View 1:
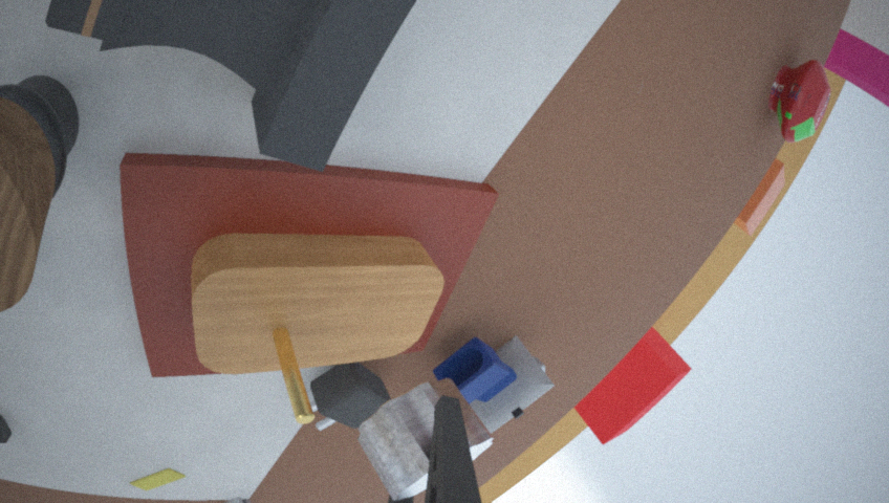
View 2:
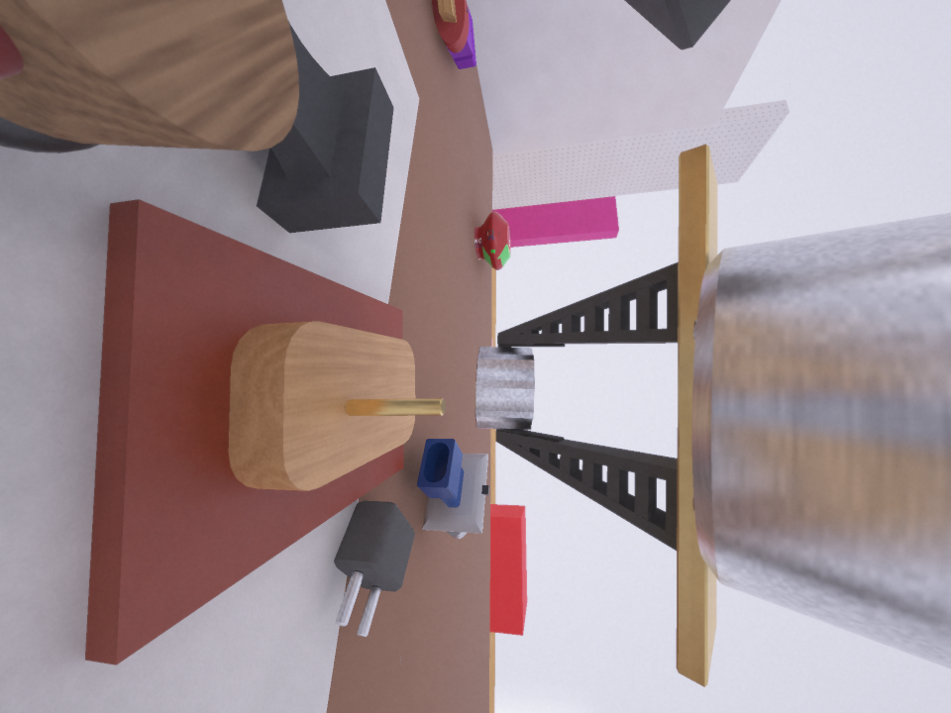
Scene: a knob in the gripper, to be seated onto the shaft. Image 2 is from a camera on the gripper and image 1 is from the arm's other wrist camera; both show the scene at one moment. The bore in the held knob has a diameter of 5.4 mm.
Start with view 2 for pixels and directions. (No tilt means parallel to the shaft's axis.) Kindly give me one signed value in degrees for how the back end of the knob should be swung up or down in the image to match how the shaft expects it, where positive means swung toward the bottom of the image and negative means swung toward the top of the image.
-2.6°
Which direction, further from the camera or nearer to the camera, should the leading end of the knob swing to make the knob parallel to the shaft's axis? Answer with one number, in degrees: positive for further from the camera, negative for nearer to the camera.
7.8
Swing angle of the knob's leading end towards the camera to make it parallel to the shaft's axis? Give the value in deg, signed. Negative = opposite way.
-7.8
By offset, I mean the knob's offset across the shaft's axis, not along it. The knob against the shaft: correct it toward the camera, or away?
toward the camera
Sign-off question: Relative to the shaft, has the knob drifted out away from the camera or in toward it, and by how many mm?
Out away from the camera, 25 mm
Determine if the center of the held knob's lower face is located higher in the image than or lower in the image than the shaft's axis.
higher
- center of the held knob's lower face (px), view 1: (406, 411)
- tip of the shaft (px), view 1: (305, 419)
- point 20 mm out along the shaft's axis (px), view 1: (331, 490)
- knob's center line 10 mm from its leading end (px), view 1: (425, 442)
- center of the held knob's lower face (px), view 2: (478, 386)
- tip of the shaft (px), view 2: (443, 406)
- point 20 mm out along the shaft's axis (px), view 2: (510, 406)
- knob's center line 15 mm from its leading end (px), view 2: (518, 388)
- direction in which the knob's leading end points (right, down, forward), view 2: [-1.00, -0.03, 0.04]
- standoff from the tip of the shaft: 5 mm
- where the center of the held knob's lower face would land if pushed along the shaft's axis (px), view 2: (464, 387)
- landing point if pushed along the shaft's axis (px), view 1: (397, 395)
